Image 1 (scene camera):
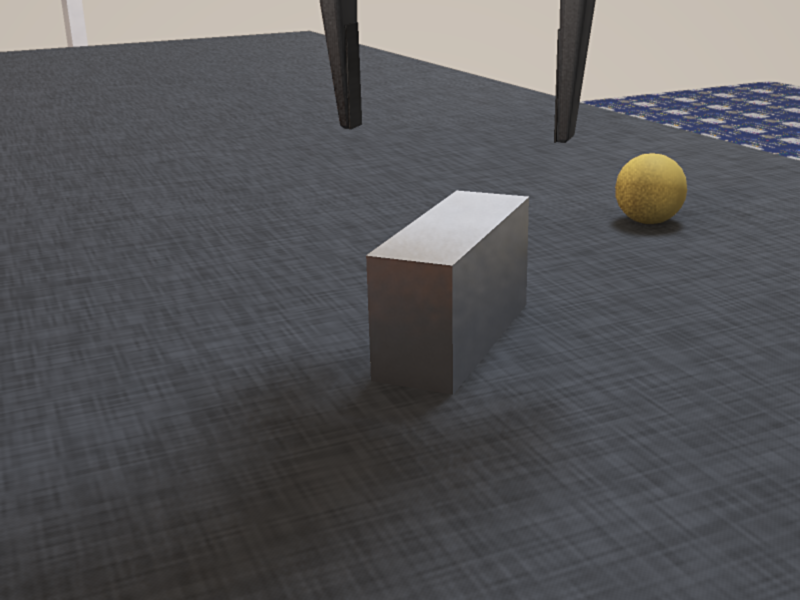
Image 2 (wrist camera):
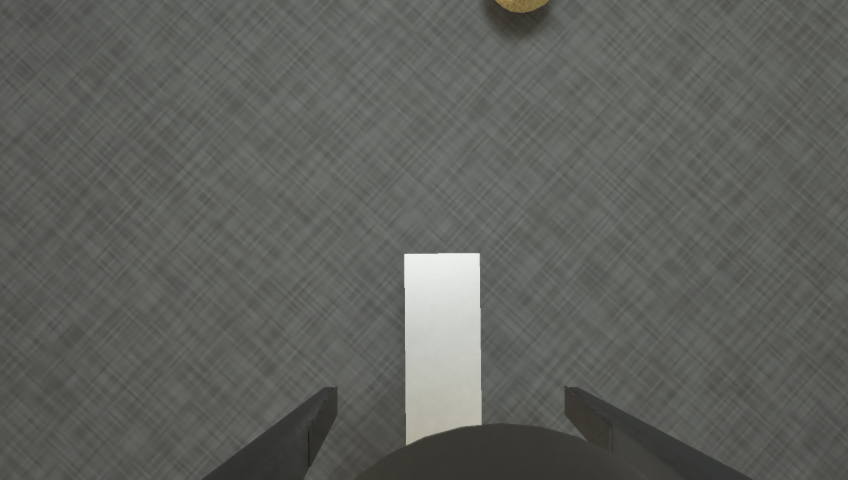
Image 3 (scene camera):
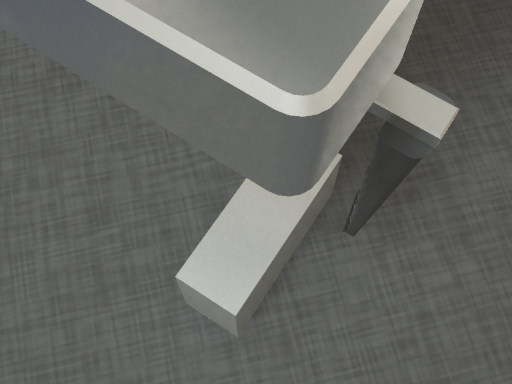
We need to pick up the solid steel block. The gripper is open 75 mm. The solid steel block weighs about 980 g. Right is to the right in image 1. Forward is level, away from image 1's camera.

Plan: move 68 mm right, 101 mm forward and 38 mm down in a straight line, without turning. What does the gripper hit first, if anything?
Nothing
